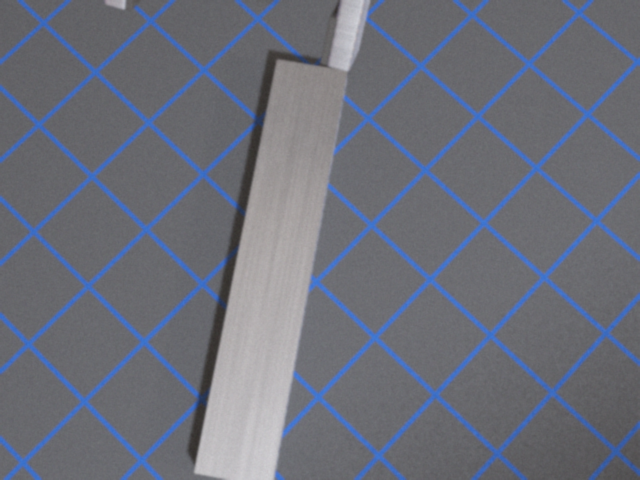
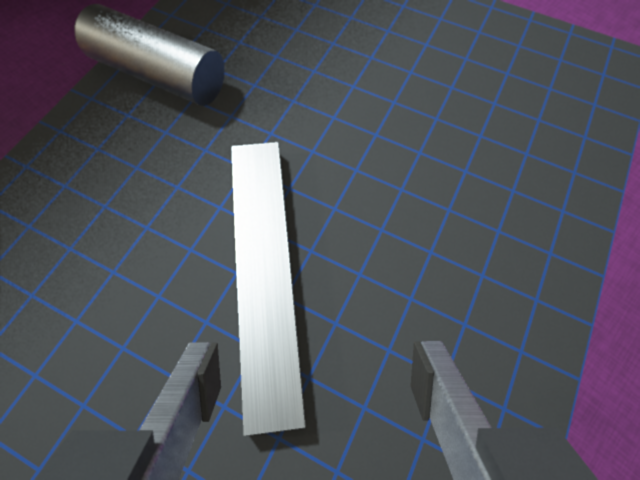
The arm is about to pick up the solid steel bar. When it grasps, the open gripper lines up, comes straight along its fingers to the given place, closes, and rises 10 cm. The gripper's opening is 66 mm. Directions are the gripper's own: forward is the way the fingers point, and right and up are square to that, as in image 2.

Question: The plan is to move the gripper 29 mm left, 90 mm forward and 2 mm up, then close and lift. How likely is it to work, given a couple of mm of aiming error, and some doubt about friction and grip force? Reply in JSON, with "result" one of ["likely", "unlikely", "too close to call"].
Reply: {"result": "too close to call"}
